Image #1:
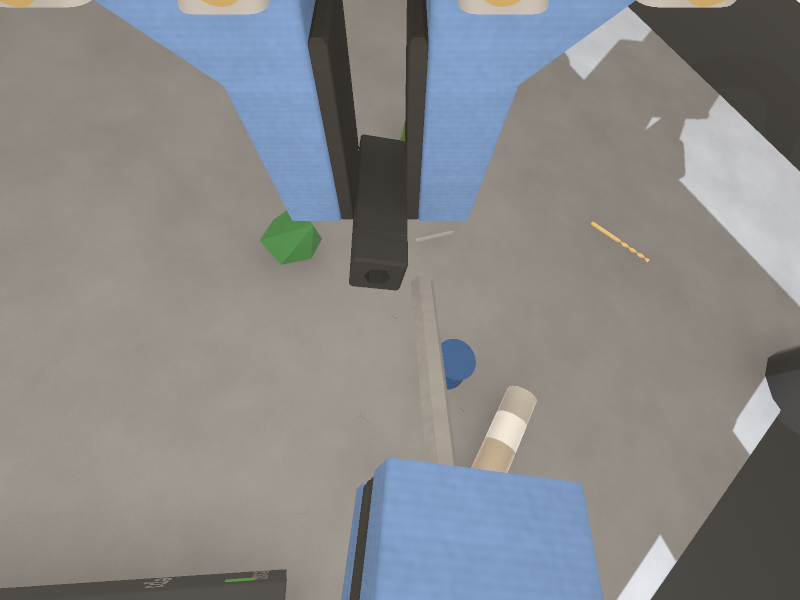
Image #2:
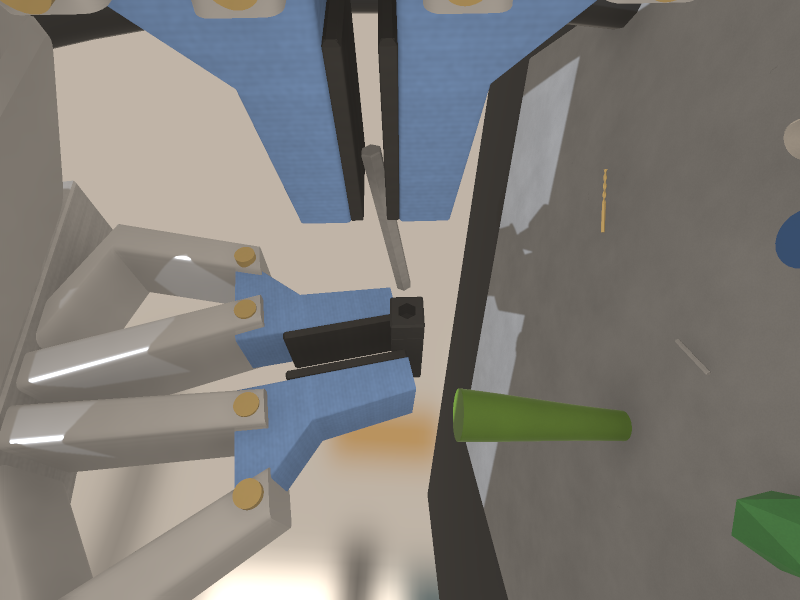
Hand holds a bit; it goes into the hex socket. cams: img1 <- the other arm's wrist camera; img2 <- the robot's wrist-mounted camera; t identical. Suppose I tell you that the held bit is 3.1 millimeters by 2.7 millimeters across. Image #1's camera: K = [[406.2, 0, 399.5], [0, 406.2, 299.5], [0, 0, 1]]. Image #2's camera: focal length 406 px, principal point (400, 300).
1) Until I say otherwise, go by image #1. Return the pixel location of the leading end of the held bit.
(421, 281)

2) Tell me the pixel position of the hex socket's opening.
(377, 276)

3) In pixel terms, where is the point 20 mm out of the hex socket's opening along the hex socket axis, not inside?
(373, 432)

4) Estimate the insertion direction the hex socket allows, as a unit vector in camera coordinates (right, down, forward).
[-0.01, -0.86, 0.51]

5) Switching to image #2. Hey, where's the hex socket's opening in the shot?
(407, 310)

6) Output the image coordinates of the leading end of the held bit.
(404, 285)

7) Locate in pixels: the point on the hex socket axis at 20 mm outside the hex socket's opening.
(407, 240)

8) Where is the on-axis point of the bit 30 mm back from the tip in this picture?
(373, 159)

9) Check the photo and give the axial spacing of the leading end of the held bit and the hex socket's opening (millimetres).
0 mm

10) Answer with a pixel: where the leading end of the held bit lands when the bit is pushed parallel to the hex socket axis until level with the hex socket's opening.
(404, 286)

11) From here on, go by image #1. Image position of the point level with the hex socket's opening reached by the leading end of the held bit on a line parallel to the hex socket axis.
(421, 279)

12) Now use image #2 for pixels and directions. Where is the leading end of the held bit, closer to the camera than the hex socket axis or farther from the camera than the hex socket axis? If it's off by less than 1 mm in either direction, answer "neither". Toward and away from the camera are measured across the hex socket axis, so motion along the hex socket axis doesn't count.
farther

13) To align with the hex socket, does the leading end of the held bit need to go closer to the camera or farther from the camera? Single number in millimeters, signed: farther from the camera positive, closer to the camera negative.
-6

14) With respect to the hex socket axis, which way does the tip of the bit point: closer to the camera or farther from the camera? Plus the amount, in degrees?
closer, 0.4°

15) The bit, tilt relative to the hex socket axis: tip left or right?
right

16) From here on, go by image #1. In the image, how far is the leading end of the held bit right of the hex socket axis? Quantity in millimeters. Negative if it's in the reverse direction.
6

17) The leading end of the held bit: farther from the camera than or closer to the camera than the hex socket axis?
farther

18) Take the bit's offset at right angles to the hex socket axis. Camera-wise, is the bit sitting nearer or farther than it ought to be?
farther
